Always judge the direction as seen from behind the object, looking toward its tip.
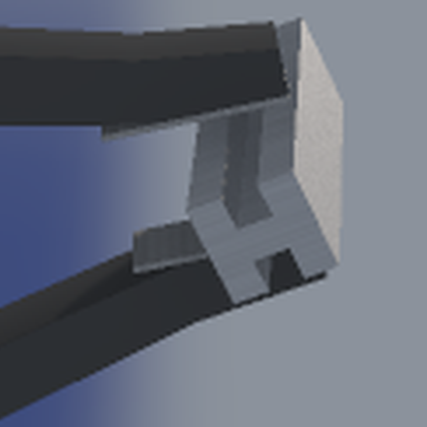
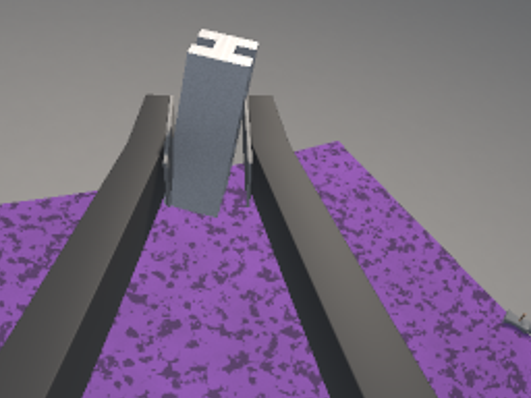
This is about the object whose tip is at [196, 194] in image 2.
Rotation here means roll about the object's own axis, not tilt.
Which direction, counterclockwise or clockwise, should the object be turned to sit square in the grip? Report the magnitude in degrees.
counterclockwise, 12 degrees
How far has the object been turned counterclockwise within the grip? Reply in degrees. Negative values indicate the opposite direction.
-12
